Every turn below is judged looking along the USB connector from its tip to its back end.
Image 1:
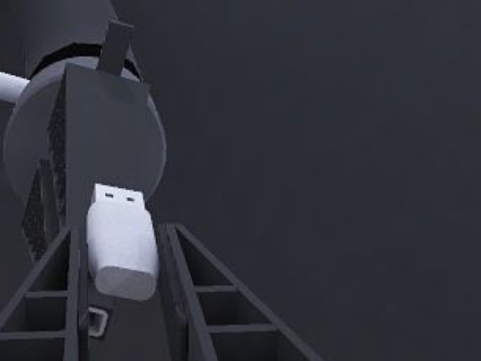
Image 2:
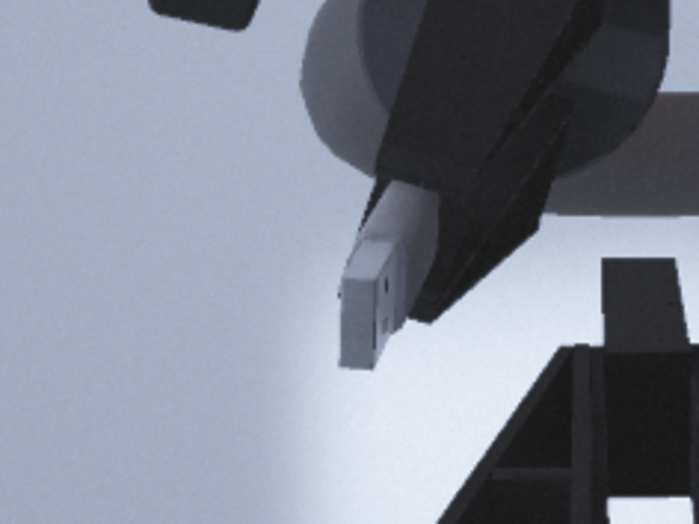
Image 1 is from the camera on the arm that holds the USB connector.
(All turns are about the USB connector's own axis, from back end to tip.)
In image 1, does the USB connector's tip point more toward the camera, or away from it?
Away
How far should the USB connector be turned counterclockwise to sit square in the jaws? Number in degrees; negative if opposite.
-13
